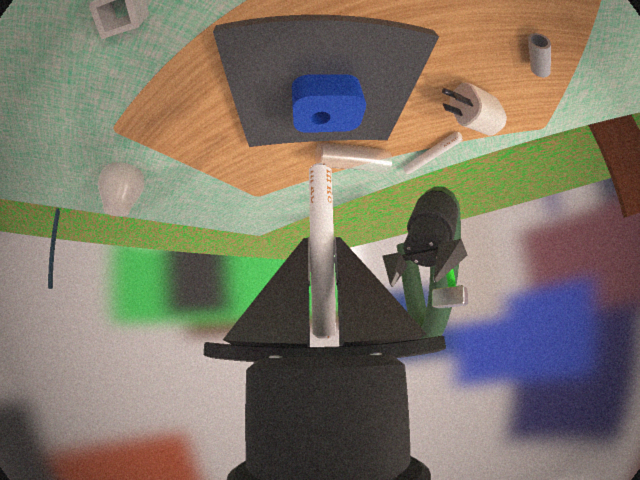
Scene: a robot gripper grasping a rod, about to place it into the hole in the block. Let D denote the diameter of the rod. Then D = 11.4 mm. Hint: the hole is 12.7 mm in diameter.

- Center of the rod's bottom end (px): [320, 166]
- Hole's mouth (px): [320, 118]
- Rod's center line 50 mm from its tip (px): [322, 264]
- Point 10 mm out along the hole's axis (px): [322, 129]
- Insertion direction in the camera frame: [-0.10, -0.97, 0.21]
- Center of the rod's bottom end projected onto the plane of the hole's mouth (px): [312, 106]

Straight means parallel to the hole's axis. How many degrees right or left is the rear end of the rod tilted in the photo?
5.0° left.

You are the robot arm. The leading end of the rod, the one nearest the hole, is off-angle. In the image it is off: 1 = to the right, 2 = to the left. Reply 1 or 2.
1

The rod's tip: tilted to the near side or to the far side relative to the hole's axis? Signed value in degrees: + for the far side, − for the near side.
-5.8

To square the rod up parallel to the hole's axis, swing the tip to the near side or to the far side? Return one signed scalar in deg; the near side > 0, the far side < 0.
-5.8

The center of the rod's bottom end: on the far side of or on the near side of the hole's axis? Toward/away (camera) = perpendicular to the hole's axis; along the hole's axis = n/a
Near side

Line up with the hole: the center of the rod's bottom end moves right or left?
Right

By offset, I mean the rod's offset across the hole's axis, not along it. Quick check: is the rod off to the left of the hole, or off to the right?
It's off to the left.
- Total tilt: 7.6°
